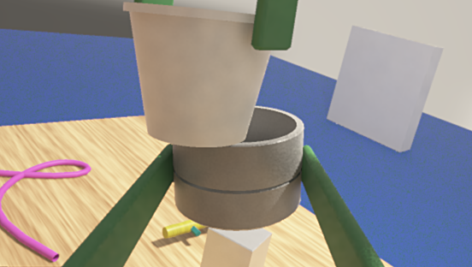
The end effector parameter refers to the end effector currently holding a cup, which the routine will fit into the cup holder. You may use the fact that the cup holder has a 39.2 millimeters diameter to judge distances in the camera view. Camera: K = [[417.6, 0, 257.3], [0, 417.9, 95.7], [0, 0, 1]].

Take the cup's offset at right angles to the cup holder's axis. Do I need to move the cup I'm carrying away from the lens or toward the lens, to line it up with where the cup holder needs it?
I need to move it away from the lens.
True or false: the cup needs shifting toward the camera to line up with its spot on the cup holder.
False
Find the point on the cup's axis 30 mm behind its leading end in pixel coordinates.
(205, 21)
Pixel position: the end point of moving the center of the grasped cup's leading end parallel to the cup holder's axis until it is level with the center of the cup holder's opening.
(197, 149)
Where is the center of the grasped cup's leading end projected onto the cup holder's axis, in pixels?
(238, 108)
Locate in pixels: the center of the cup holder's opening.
(238, 122)
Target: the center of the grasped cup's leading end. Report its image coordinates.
(197, 132)
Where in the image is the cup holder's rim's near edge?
(241, 142)
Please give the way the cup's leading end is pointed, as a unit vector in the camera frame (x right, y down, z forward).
[-0.10, 0.98, 0.17]
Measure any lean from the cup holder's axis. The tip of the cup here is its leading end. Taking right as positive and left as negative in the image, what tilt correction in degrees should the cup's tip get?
4.9°
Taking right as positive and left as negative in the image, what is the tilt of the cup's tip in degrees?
-4.9°
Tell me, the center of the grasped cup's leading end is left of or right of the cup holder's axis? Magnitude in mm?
Left, 12 mm
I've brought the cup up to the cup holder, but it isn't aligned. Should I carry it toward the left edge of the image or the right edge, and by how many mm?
The right edge, 12 mm
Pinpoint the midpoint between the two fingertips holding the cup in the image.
(204, 35)
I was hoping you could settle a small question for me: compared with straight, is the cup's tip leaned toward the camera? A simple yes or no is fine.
Yes
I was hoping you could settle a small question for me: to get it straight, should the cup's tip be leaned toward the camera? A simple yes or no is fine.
No
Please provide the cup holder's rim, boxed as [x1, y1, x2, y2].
[179, 106, 296, 142]
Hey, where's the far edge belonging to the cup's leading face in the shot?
(199, 121)
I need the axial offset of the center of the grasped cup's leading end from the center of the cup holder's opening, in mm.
5 mm
